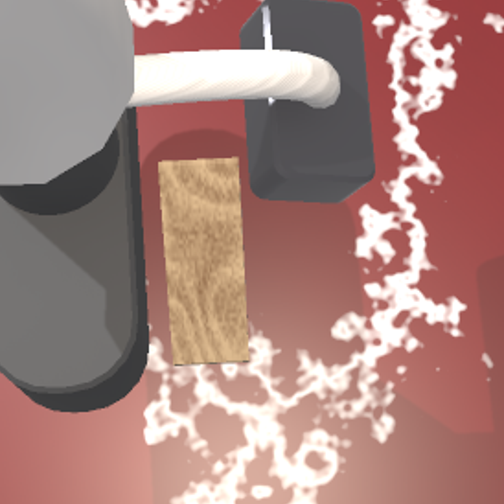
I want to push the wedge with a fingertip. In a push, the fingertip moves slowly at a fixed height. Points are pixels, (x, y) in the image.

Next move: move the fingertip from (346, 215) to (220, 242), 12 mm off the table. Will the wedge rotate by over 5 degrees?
No
